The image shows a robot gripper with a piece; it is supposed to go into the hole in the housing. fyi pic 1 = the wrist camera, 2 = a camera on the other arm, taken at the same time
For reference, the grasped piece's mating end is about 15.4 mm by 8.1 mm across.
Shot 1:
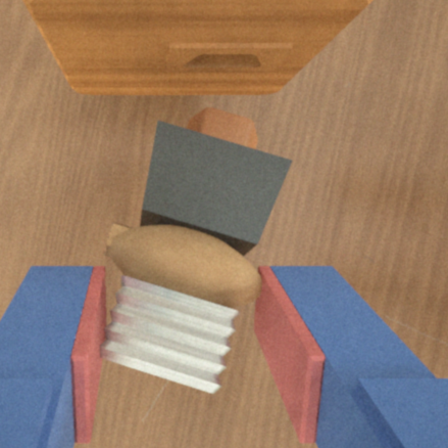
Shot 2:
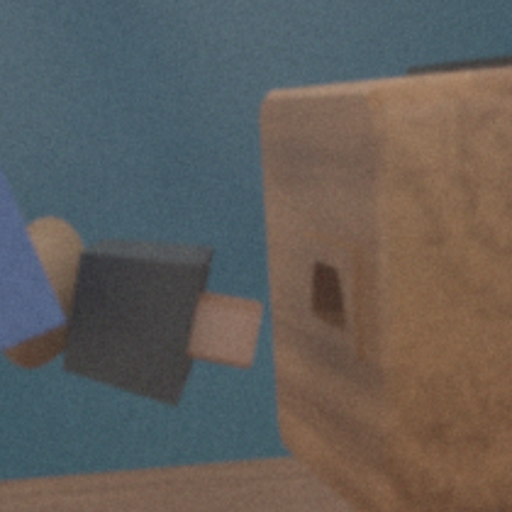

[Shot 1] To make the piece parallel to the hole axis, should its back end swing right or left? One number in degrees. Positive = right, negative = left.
14
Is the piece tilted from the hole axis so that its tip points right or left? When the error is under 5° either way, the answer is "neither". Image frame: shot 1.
Right
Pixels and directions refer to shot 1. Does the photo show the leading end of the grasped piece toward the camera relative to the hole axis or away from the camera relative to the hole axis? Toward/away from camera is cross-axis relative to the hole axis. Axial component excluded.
Away
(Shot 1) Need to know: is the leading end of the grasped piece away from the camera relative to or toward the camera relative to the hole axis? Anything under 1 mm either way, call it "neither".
Away
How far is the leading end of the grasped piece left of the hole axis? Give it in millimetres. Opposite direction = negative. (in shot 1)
-0.5
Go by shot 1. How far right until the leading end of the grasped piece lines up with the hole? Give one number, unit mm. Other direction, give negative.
-0.5
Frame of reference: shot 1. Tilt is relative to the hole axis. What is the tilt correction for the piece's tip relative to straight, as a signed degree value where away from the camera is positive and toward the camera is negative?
-18°
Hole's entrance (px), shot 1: (224, 61)
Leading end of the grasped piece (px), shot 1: (226, 121)
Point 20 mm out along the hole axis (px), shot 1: (224, 160)
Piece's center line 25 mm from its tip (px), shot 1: (194, 232)
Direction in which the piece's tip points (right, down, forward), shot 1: [0.29, -0.92, 0.25]
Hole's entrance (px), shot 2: (327, 294)
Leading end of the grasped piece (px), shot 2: (257, 333)
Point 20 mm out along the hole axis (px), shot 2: (194, 311)
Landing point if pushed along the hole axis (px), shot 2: (331, 324)
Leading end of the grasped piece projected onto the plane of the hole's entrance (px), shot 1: (226, 67)
